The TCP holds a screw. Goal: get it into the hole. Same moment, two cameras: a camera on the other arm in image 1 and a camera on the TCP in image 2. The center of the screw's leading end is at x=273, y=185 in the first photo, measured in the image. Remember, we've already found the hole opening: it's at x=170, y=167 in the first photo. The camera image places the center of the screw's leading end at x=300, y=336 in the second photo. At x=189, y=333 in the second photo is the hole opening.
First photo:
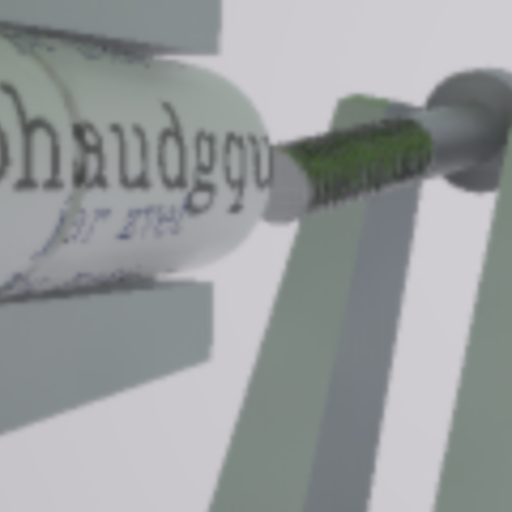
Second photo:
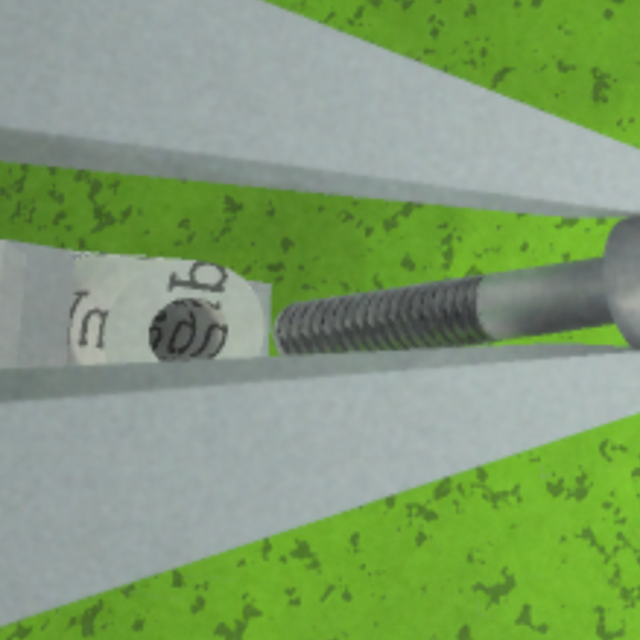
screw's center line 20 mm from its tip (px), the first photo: x=385, y=156
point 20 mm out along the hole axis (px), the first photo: x=266, y=169
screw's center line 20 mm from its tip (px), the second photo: x=466, y=311
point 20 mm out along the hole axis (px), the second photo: x=315, y=346
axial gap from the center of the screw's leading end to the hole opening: 19.4 mm
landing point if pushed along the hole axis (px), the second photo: x=177, y=323
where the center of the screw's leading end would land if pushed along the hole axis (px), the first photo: x=180, y=186

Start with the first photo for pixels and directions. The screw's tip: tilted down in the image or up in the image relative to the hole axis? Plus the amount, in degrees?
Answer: down, 9°

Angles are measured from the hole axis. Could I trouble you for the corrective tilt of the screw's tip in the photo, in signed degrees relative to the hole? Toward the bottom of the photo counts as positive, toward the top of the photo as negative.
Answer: -9°

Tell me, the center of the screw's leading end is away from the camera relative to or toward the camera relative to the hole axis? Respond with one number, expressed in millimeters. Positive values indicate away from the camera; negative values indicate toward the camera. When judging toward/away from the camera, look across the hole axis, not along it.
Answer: -0.9

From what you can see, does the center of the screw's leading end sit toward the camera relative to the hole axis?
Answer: yes

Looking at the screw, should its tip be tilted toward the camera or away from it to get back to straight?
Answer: toward

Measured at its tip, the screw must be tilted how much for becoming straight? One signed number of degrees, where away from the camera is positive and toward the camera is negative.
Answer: -14°

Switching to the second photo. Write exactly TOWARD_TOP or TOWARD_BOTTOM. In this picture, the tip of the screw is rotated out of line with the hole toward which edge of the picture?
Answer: TOWARD_BOTTOM
